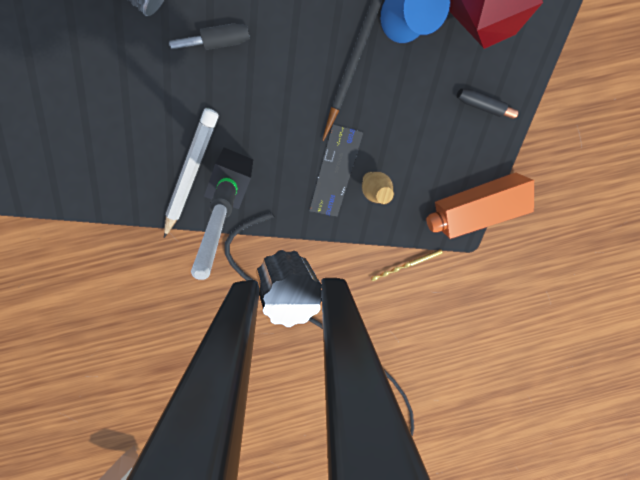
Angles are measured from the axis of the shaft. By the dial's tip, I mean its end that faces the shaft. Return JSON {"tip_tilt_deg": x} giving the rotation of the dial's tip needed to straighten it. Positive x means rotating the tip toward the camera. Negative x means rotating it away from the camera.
{"tip_tilt_deg": 3}
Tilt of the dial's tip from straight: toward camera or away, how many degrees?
Away, 3°
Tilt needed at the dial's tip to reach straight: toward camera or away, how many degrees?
Toward, 3°
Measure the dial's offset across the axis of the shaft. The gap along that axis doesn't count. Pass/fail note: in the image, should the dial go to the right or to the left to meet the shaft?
To the left
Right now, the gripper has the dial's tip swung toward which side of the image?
Left
